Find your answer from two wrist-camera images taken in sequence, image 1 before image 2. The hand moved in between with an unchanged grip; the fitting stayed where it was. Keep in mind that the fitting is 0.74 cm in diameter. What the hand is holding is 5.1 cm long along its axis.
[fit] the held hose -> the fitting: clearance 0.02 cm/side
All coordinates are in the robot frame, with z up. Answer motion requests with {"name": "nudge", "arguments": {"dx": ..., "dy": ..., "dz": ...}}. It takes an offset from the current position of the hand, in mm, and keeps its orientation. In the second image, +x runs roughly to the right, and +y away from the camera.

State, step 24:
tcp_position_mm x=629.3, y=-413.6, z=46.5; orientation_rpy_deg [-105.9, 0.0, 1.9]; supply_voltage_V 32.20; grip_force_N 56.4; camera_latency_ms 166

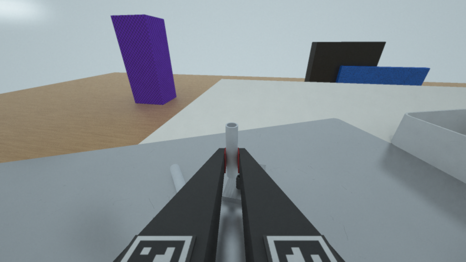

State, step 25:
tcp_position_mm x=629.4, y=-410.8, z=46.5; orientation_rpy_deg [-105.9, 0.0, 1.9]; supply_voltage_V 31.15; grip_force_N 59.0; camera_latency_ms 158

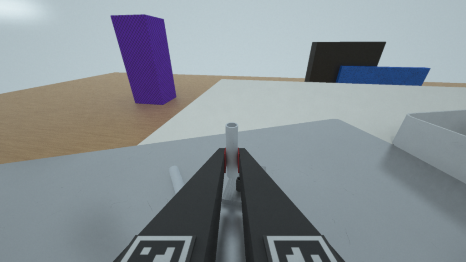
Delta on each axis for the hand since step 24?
x=0.1, y=2.8, z=0.0

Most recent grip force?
59.0 N

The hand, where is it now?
x=629.4, y=-410.8, z=46.5

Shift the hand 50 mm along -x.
{"name": "nudge", "arguments": {"dx": -50.0, "dy": 0.0, "dz": 0.0}}
